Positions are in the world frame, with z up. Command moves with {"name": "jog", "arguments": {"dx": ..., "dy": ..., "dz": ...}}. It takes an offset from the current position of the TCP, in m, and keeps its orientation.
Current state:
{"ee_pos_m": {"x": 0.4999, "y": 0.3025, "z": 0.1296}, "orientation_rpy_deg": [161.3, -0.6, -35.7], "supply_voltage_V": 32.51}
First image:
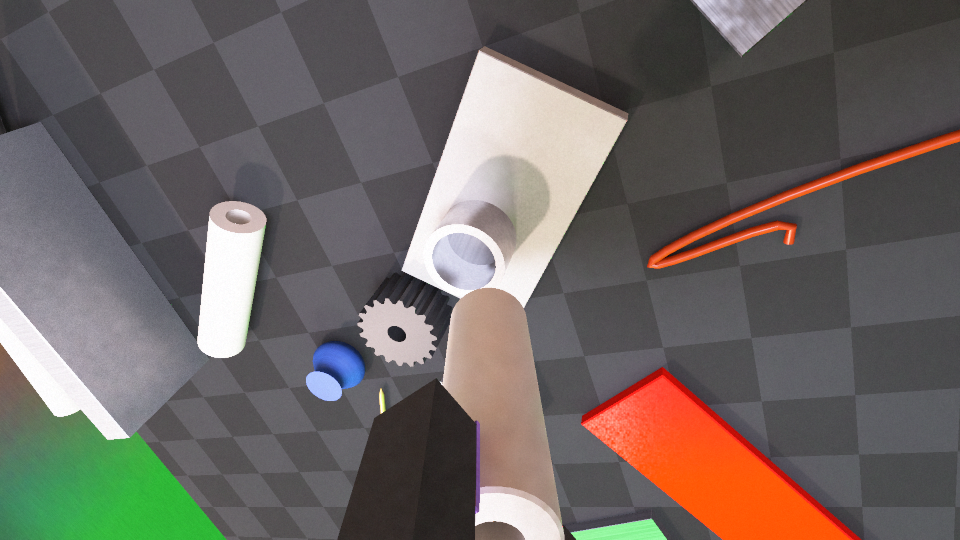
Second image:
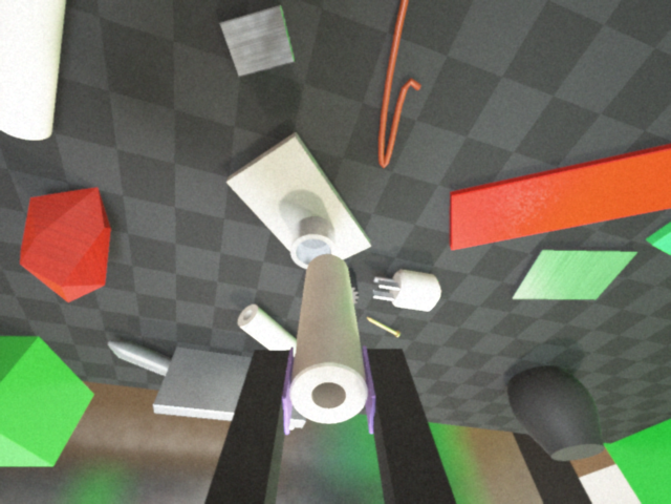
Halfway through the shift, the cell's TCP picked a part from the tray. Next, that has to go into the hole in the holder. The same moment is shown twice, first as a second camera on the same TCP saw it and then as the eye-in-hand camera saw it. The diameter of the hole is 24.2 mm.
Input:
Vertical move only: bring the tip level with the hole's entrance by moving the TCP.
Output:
{"name": "jog", "arguments": {"dx": 0.0000, "dy": 0.0000, "dz": -0.0371}}
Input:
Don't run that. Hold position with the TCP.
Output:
{"name": "jog", "arguments": {"dx": 0.0000, "dy": 0.0000, "dz": 0.0000}}
